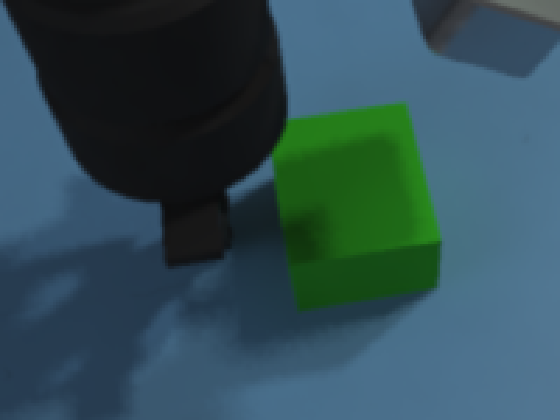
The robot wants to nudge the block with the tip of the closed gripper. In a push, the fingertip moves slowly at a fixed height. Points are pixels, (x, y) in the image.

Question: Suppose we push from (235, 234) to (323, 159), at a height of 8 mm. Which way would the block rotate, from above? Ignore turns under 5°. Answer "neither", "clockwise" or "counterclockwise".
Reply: clockwise
